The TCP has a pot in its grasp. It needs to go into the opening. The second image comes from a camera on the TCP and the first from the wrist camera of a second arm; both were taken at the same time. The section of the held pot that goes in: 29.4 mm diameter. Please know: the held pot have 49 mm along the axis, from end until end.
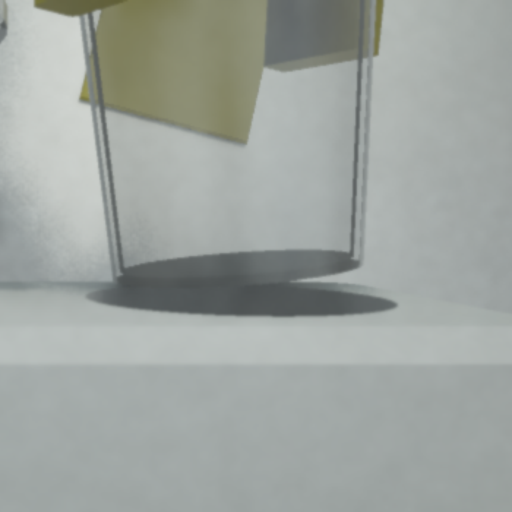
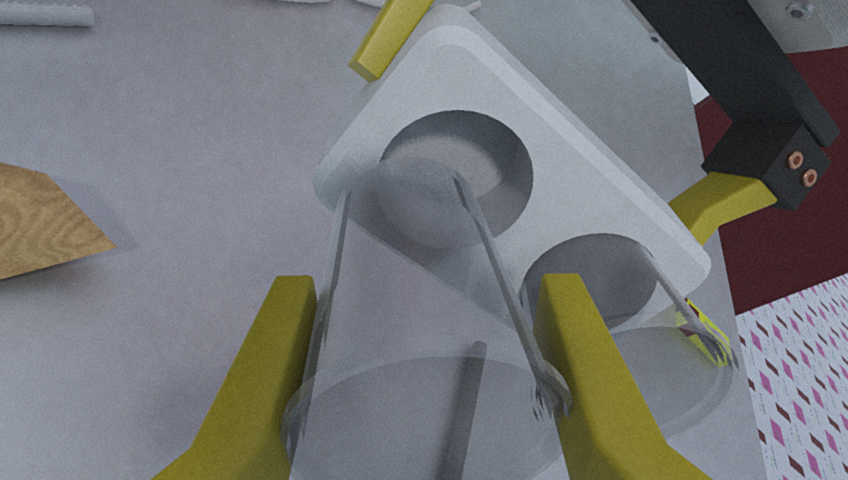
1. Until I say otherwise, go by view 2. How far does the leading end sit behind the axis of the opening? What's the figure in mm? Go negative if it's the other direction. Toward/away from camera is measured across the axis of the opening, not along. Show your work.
View 2: leading end at [407, 219], opening at [454, 185]
View 1: leading end at [232, 270], opening at [232, 297]
Let g be the gap along the axis, d the offset away from view 2's camera, and s the offset to the right in view 2
s ≈ -9.7 mm
In view 2 it looks 5.9 mm out along the axis: 0.49 g + 0.87 d + 0.09 s = 5.9
In view 1 it looks 3.3 mm out along the axis: 0.99 g + 0.06 d - 0.09 s = 3.3
Solving: g = 2.0 mm, d = 6.6 mm
So: 6.6
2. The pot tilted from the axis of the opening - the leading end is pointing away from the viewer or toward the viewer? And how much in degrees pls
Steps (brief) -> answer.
If it were straight, the pot would be seen about 33° from end-on
It's seen about 36° from end-on
Its tail end leans 36 - 33 = 3° away from the viewer, so its leading end points toward the viewer
So: toward, 3°
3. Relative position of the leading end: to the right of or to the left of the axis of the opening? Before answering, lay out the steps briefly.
Leading end at [407, 219], opening at [454, 185]
Gap along the axis ≈ 2.1 mm
Pushed straight in, it lands at [407, 214]
Its miss has a component of 47.1 px to the left
Scale that way ≈ 4.85 px/mm
Offset = 47.1 / 4.85 = 9.7 mm
So: left
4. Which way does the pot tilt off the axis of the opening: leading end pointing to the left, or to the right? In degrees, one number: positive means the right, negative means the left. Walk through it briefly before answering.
Leading end at [407, 219]
30 mm back along its center line: [419, 331]
If it were straight, that would be at [401, 325]
The difference has a component of 16.8 px to the right
At about 6.42 px/mm, that's 16.8 / 6.42 = 2.6 mm
Its tail end leans asin(2.6 / 30) = 5° that way, so its leading end points to the left
So: -5
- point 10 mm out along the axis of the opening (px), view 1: [237, 202]
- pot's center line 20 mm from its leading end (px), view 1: [224, 100]
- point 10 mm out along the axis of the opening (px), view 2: [457, 212]
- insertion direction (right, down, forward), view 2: [-0.01, -0.57, 0.82]
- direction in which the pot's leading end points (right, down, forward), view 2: [-0.09, -0.60, 0.79]
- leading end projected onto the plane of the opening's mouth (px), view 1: [231, 287]
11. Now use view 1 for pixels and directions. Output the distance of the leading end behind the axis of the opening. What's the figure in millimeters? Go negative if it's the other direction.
11.7
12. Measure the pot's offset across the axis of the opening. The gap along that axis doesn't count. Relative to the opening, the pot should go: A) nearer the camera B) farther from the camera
A
